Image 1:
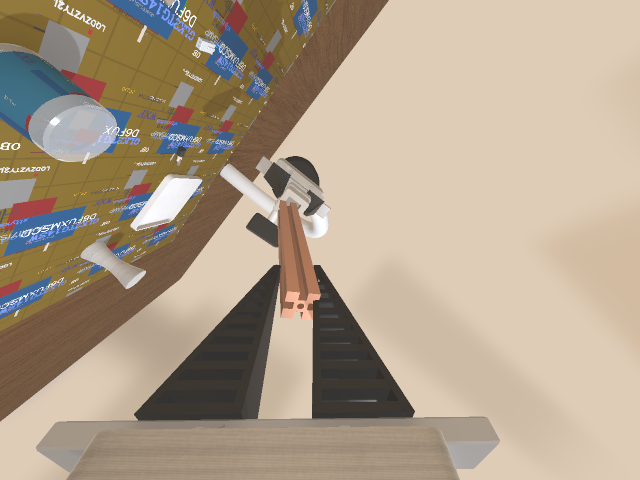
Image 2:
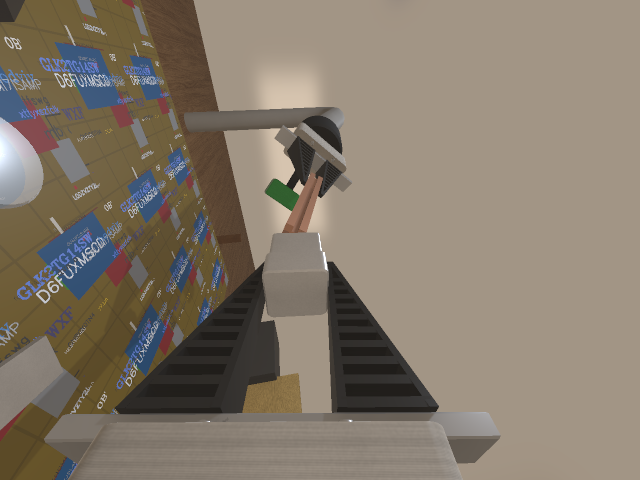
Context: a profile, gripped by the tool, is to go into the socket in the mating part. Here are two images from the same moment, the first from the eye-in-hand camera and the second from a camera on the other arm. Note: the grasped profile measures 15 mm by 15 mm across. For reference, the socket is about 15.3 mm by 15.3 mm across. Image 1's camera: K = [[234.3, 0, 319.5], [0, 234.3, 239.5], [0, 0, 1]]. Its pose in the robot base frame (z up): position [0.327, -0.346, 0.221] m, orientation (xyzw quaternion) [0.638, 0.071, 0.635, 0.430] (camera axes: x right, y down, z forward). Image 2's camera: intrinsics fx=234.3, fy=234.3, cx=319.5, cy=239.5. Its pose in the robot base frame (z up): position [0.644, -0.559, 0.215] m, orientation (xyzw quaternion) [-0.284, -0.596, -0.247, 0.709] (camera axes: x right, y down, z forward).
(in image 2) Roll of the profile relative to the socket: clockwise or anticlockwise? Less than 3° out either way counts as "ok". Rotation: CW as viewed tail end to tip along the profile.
anticlockwise
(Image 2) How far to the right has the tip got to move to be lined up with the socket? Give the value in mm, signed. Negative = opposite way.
3.1
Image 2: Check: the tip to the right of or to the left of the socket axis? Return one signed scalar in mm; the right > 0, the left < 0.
-3.1
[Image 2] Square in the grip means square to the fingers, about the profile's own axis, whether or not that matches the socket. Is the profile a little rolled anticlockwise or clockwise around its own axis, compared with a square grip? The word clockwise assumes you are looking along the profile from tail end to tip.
clockwise
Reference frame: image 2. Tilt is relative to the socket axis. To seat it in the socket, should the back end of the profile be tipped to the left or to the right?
left
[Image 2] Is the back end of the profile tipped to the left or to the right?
right
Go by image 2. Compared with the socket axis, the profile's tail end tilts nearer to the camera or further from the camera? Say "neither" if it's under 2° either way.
neither
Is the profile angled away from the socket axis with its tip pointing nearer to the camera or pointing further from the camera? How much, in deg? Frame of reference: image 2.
0°
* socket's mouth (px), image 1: (290, 206)
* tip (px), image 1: (286, 209)
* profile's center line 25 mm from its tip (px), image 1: (288, 218)
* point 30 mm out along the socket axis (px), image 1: (287, 214)
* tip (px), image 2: (292, 236)
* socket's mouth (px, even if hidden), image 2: (296, 251)
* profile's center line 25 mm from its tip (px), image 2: (298, 220)
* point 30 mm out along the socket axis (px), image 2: (296, 228)
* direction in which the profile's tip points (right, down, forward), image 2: [-0.10, 0.51, -0.86]
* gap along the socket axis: 20.1 mm
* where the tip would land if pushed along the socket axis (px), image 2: (291, 252)
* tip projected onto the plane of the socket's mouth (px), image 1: (288, 204)
